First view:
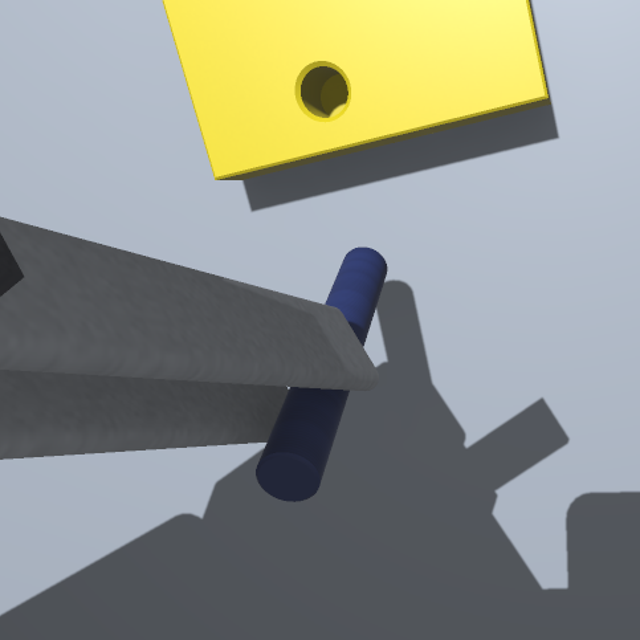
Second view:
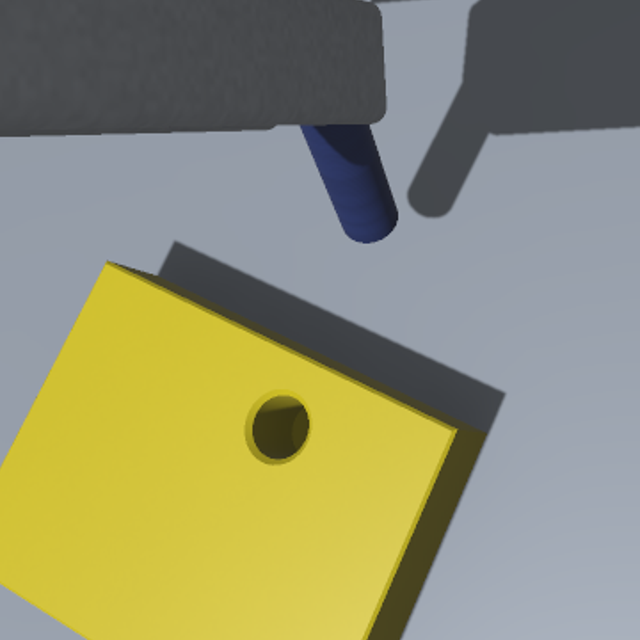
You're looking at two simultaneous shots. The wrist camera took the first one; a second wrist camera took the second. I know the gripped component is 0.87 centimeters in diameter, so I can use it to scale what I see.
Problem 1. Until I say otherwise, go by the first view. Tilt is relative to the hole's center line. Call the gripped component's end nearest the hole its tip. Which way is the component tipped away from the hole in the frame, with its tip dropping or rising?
rising
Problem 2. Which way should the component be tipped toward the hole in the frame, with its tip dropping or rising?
dropping
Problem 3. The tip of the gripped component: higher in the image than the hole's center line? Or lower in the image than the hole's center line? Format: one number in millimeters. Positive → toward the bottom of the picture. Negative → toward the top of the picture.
32.6
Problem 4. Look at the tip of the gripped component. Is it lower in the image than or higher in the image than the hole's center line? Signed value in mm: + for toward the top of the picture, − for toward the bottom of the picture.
-32.6
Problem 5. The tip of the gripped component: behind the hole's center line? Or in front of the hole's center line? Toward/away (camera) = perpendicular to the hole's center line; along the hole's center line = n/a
In front
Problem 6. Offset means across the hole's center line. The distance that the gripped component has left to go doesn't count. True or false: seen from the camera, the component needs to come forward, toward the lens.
False
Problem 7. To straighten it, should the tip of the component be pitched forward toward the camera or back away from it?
The tip should be pitched forward toward the camera.
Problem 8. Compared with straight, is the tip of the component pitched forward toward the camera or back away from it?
The tip is pitched back away from the camera.
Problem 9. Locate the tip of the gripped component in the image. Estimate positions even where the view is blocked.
x=365, y=266
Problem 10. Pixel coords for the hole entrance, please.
x=323, y=91
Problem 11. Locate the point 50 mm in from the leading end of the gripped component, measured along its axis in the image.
x=310, y=416
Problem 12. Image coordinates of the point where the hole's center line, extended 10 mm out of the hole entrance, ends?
x=306, y=86
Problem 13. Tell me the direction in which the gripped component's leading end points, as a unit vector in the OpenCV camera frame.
[0.04, -0.58, 0.82]
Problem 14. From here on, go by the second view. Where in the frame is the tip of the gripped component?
x=370, y=219
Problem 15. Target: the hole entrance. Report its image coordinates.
x=278, y=426
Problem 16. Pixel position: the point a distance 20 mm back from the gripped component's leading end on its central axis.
x=342, y=145
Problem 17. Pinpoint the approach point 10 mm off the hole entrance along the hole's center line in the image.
x=244, y=423
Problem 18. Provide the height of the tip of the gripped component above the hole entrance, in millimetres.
1.5 mm
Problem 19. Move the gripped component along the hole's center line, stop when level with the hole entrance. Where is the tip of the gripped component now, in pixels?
x=374, y=222
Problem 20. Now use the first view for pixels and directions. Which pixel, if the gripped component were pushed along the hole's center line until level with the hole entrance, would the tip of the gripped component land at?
x=367, y=265
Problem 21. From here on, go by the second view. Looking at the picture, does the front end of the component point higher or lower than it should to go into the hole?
lower
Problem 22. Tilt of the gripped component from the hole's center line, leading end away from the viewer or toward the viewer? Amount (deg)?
Away, 4°
